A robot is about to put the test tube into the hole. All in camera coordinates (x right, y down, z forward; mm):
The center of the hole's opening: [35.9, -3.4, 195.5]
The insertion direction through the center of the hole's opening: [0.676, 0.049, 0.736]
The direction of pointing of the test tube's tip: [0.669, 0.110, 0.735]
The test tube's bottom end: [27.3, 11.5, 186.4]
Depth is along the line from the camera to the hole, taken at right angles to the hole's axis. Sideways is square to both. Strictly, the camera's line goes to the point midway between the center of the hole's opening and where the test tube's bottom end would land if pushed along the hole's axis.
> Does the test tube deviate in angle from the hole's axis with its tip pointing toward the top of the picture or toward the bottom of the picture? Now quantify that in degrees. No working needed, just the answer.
down, 3°
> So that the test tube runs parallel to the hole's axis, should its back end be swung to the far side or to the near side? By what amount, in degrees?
0°
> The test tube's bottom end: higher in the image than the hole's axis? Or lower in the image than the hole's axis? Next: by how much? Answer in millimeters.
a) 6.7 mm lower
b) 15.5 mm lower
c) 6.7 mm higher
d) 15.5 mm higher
b
